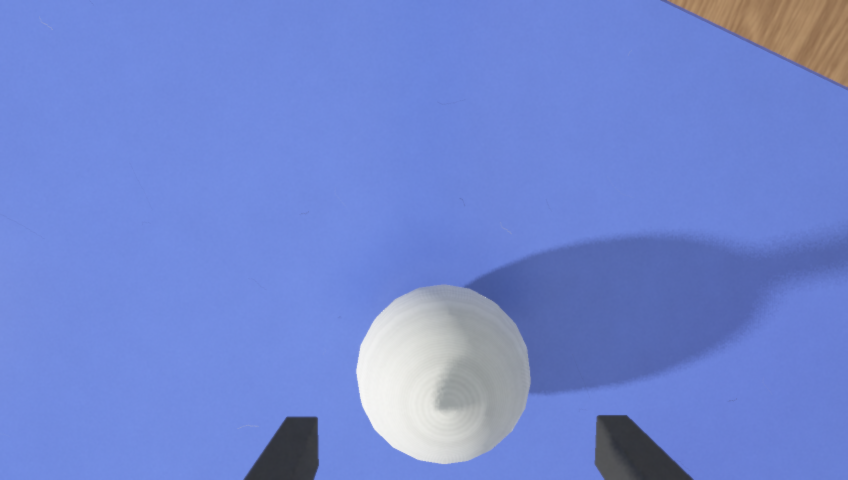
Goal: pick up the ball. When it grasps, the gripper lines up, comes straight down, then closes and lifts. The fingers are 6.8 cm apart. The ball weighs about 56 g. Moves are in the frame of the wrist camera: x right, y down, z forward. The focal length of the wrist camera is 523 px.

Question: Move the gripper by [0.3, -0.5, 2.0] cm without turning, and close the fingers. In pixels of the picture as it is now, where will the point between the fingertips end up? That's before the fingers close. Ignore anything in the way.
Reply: [462, 395]

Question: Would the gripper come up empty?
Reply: Yes.

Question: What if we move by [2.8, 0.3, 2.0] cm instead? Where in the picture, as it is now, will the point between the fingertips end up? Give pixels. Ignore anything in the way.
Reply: [550, 424]

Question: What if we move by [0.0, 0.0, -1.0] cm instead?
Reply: [461, 459]
